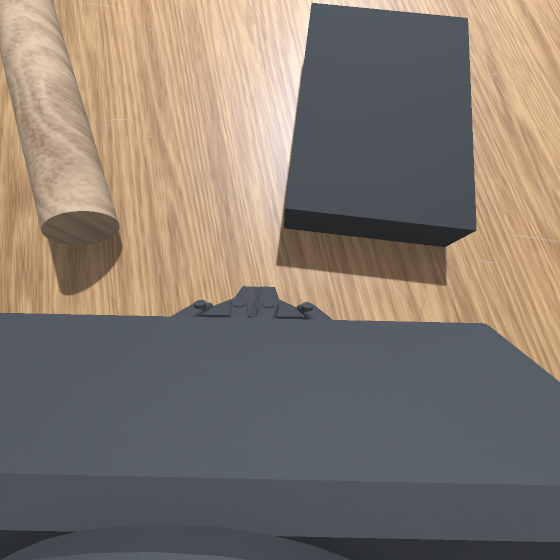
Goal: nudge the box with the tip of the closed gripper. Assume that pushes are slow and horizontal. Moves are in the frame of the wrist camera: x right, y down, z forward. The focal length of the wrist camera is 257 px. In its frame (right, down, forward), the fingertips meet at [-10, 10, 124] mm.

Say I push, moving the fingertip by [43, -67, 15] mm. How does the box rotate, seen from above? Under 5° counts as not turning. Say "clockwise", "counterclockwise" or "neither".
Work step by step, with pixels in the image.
The push goes from [259, 299] to [341, 173].
In the image, it goes mostly up.
The center of mass is at [376, 122]. Projected to the push's height, it's at [379, 117].
The push's line passes through the center of mass.
Pushing up, through the center of mass, slides it with almost no turn.
Answer: neither
